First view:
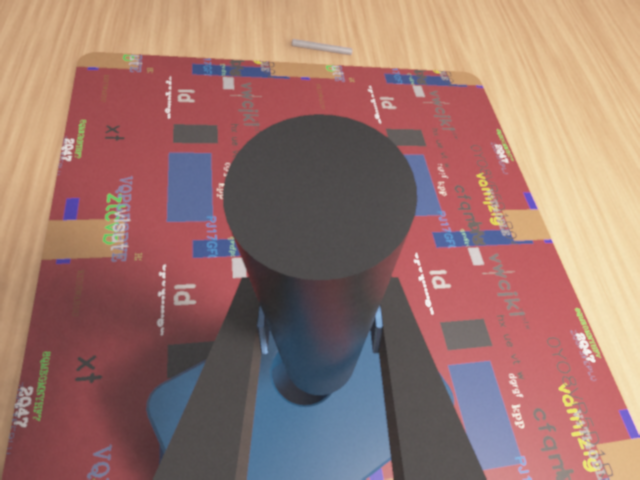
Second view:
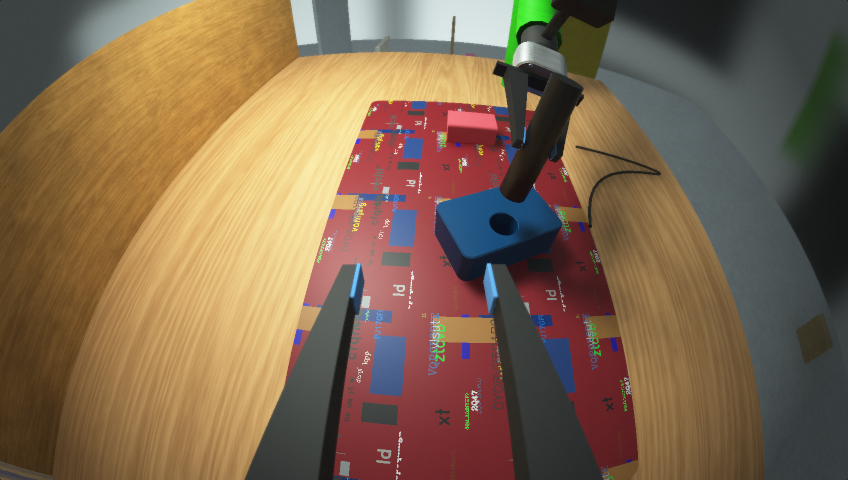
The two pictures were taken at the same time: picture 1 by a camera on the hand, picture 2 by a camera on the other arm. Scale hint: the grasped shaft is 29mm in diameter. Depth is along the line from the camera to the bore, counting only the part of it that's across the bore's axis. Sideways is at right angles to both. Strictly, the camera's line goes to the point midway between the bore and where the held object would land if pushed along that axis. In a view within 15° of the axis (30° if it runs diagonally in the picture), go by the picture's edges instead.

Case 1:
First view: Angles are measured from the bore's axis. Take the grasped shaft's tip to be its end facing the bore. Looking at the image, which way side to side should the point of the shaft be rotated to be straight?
Left

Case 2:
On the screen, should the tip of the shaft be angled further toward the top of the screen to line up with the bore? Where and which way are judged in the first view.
No

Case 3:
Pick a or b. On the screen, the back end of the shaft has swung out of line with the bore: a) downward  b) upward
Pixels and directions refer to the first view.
a

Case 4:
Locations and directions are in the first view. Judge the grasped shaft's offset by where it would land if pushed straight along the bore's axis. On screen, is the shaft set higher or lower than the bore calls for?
lower

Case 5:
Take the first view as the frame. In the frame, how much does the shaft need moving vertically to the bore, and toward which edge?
4.9 mm, toward the top edge

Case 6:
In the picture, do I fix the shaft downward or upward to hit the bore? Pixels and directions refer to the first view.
Fix it upward in the picture.
